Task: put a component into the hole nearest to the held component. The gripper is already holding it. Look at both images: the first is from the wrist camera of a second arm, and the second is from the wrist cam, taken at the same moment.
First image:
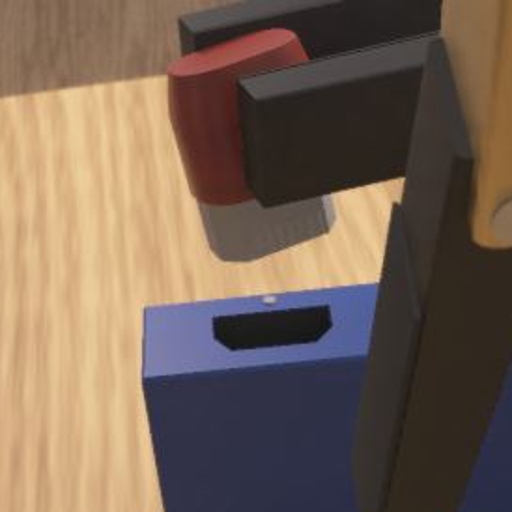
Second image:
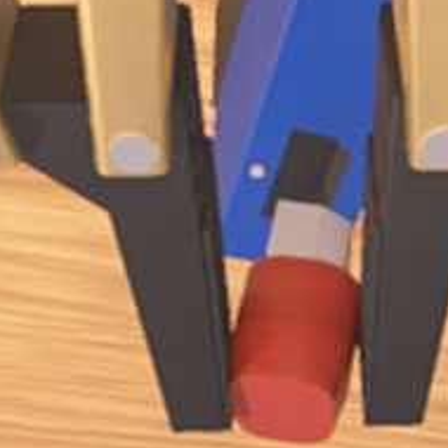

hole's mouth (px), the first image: [272, 328]
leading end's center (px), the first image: [277, 239]
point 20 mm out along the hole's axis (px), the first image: [261, 211]
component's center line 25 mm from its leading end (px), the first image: [235, 70]
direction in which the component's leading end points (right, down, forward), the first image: [0.25, 0.81, 0.52]
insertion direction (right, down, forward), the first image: [0.10, 0.74, 0.66]
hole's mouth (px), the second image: [307, 181]
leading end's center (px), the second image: [316, 246]
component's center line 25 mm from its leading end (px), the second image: [285, 394]
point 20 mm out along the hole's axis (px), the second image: [311, 278]
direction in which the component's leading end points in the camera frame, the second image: [0.14, -0.86, 0.49]
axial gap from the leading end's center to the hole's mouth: 15.4 mm
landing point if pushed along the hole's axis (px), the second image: [312, 171]
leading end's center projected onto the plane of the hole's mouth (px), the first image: [285, 327]
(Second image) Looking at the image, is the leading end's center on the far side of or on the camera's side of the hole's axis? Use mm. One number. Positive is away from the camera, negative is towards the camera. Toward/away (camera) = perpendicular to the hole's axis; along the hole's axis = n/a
-1.8
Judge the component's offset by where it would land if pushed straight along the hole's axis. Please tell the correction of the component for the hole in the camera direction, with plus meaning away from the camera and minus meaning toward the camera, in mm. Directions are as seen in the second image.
+1.8 mm
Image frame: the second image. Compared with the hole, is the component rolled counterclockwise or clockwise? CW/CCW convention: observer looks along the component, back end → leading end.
counterclockwise
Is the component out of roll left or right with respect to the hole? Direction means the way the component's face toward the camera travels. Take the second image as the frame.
left
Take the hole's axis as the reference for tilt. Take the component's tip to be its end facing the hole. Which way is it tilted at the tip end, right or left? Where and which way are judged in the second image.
right
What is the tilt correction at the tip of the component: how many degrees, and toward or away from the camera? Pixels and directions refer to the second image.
5° away from the camera
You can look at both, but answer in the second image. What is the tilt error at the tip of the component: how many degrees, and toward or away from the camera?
5° toward the camera
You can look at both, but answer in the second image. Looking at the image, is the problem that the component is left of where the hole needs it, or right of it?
It's right of it.
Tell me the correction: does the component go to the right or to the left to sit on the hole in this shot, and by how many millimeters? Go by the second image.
To the left, 0.8 millimeters
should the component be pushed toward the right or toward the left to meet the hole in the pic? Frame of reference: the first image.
toward the left
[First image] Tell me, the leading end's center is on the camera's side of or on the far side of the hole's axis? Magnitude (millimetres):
camera's side, 0.2 mm
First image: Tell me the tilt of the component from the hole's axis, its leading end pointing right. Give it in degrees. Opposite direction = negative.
+9
